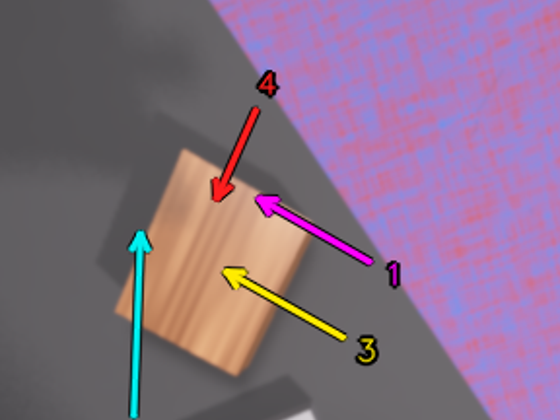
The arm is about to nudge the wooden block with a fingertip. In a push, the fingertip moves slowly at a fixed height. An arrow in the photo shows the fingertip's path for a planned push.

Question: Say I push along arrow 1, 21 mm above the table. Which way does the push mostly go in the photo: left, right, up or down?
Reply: left

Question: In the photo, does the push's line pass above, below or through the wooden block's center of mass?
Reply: Above it

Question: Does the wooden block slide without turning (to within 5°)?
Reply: No
